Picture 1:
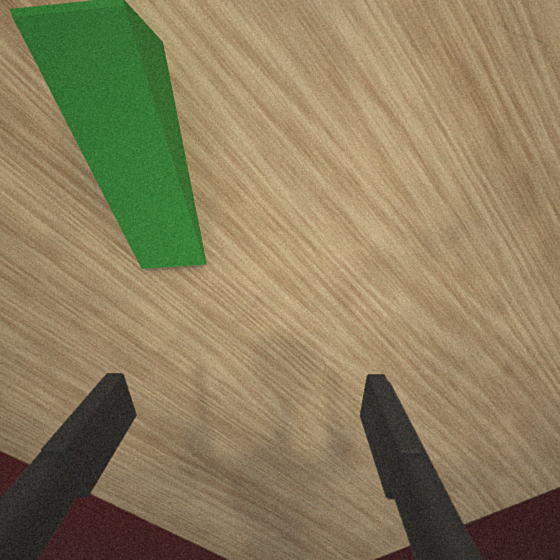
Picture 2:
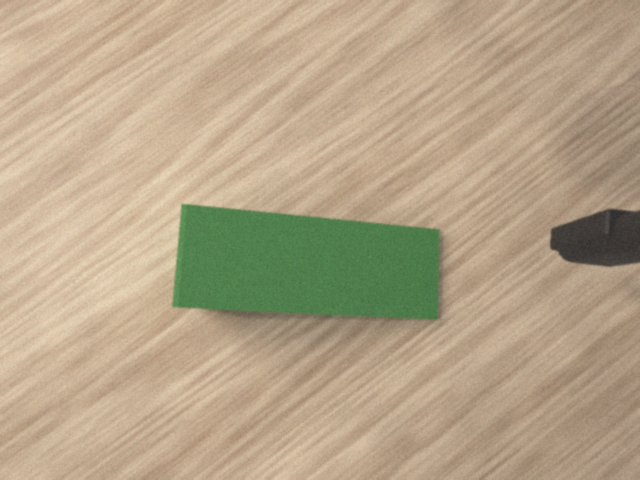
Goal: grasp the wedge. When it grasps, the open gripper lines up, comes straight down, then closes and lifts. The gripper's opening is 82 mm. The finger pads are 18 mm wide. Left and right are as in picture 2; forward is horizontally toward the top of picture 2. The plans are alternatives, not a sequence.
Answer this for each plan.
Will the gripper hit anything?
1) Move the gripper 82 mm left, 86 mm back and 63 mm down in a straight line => Yes
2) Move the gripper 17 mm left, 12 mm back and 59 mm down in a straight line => No
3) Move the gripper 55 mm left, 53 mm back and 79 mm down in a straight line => Yes
